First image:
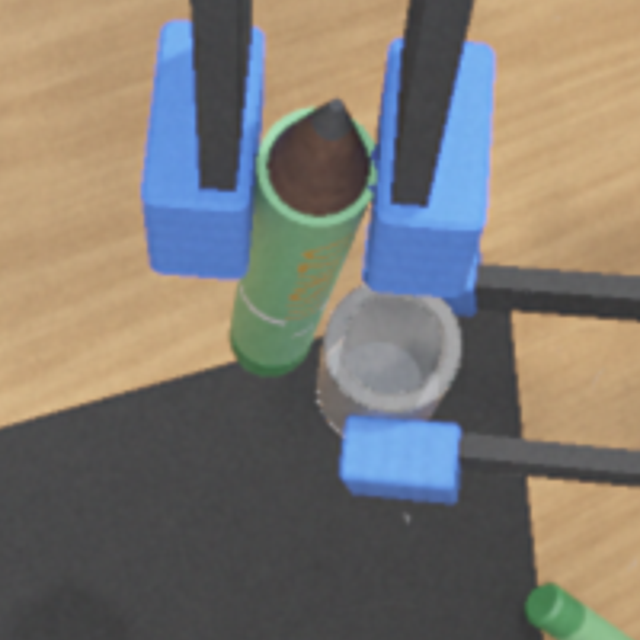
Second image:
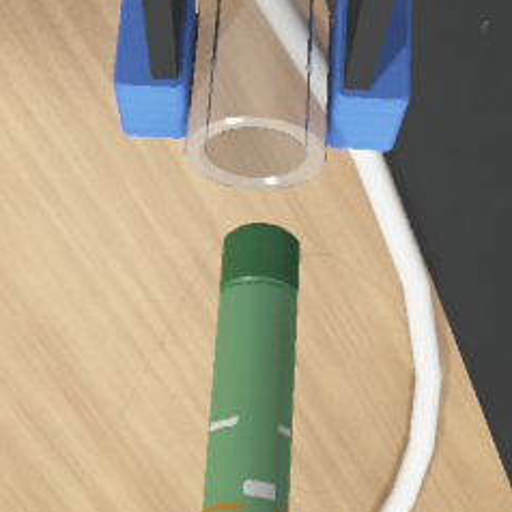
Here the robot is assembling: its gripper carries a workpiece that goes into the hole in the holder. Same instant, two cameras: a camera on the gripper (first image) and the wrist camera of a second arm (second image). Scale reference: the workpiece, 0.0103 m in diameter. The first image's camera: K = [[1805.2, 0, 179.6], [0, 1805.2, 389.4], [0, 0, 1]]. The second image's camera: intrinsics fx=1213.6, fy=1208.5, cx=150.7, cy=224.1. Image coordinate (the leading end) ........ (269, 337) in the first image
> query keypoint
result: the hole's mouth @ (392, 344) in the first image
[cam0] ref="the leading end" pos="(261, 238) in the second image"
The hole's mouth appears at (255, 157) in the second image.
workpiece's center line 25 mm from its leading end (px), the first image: (280, 297)
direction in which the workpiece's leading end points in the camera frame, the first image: [0.00, 0.16, 0.99]
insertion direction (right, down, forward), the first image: [0.05, 0.16, 0.99]
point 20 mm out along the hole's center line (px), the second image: (245, 305)
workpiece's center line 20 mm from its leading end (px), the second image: (253, 375)
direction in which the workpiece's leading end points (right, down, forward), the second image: [0.10, -0.86, 0.49]
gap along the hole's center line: 3.3 mm
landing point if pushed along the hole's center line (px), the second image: (263, 216)
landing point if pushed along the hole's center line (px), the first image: (269, 342)
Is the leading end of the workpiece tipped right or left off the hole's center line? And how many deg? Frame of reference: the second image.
0°
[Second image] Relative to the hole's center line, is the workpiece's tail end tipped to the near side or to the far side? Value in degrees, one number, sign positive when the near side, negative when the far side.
3
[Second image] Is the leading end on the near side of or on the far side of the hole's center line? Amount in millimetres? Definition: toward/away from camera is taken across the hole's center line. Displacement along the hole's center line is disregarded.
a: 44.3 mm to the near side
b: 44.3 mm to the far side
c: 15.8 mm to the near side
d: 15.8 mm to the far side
d
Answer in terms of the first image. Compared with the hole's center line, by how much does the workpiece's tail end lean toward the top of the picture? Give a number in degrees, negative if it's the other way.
0
